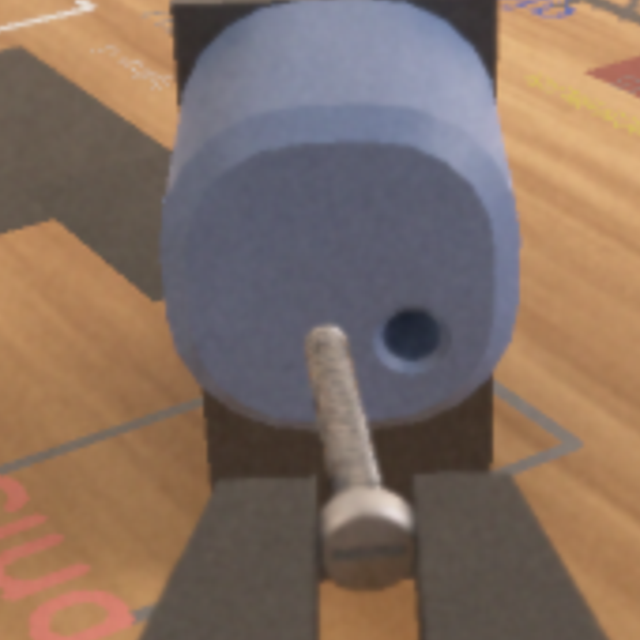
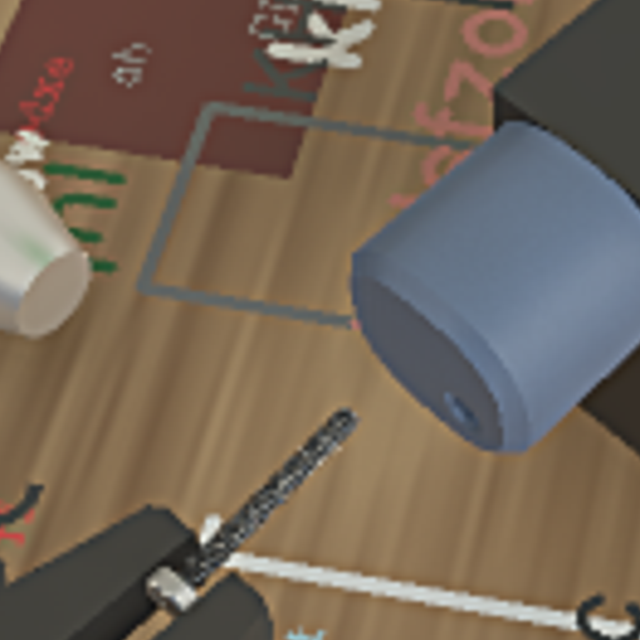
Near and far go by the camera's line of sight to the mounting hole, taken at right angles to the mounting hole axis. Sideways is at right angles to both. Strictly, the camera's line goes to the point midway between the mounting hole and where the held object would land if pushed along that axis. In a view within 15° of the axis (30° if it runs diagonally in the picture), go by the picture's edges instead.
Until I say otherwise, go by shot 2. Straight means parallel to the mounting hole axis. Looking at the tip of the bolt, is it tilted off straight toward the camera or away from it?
Away

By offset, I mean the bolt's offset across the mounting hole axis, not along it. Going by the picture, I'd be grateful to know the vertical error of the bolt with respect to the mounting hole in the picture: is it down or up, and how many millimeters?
Up, 7.9 mm

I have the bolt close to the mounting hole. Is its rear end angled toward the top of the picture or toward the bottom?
Bottom

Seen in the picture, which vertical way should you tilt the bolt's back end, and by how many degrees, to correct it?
Up, 3°
